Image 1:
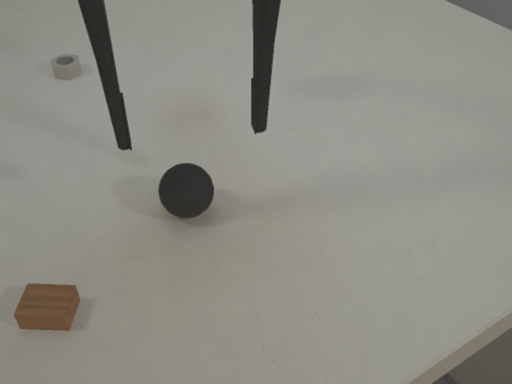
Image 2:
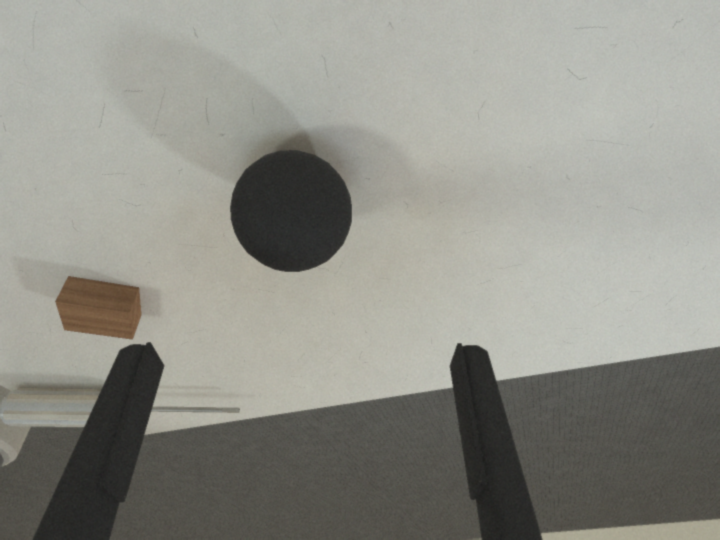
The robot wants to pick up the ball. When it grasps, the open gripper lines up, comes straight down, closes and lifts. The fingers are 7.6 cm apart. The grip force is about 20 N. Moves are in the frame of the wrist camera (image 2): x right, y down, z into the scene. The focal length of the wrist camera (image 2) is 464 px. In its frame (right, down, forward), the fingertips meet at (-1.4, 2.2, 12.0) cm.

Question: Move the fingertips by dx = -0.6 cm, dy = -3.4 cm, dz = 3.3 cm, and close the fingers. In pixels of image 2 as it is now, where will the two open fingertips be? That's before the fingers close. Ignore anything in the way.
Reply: (183, 231) and (414, 233)

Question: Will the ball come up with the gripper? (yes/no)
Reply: yes

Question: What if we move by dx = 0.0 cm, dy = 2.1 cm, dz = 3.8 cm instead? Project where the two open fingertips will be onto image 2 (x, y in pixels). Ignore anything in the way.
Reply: (206, 396) and (430, 396)

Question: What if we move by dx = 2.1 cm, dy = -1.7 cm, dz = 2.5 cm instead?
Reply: (259, 283) and (502, 284)

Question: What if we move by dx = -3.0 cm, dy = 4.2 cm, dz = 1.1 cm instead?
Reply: (69, 494) and (340, 492)

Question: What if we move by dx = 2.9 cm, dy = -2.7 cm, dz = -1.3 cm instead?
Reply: (258, 245) and (587, 248)

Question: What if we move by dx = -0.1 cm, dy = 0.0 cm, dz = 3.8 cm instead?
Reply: (204, 333) and (427, 334)

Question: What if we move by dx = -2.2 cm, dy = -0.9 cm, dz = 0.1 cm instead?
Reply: (74, 317) and (367, 318)

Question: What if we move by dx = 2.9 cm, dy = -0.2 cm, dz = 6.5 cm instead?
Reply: (302, 318) and (491, 319)

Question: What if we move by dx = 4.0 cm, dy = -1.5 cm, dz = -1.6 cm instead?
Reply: (307, 301) and (643, 302)
